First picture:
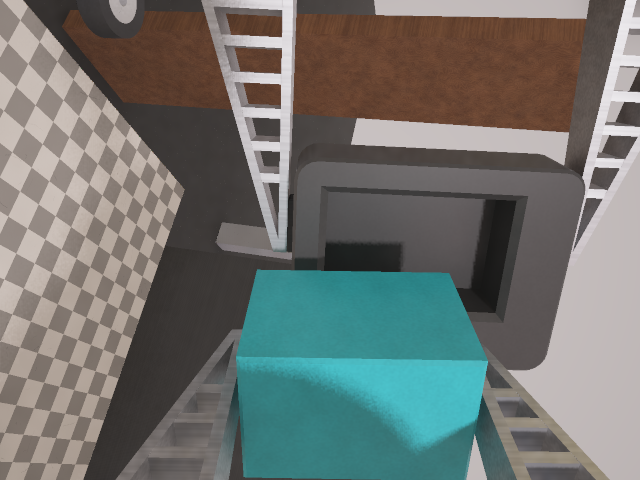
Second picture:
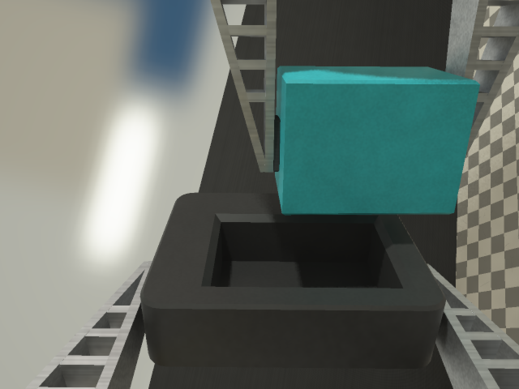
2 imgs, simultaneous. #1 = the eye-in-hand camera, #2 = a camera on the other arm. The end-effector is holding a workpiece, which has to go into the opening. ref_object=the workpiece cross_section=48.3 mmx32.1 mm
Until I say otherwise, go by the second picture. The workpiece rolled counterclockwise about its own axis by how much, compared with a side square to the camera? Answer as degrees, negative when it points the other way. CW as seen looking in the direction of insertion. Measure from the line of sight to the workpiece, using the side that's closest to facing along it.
15.5

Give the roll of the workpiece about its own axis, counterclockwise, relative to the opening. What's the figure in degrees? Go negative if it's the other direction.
1.9

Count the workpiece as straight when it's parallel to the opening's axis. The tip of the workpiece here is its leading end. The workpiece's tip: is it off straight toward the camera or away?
Toward, by 3.8°.

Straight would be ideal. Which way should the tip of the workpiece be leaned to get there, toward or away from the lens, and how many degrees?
Away from the lens, 3.8°

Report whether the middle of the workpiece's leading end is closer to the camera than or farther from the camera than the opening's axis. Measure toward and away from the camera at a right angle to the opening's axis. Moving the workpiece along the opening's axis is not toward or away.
Farther

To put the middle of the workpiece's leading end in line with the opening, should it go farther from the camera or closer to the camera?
Closer

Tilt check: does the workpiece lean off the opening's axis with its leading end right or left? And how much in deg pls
0.7° right
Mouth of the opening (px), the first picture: (416, 257)
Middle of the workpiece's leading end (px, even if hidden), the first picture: (350, 323)
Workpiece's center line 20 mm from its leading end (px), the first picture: (354, 371)
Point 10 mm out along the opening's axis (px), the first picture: (423, 273)
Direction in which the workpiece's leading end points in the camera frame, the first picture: [0.01, -0.42, 0.91]
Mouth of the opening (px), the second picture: (301, 246)
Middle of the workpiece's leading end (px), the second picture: (354, 193)
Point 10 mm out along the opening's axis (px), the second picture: (303, 216)
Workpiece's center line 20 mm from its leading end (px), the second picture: (361, 131)
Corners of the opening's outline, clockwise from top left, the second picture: (220, 216), (374, 218), (405, 283), (209, 281)
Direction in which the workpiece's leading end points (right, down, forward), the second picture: [-0.01, 0.92, 0.39]
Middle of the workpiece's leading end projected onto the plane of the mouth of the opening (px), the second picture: (351, 219)
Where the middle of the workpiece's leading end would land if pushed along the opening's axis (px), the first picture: (348, 306)
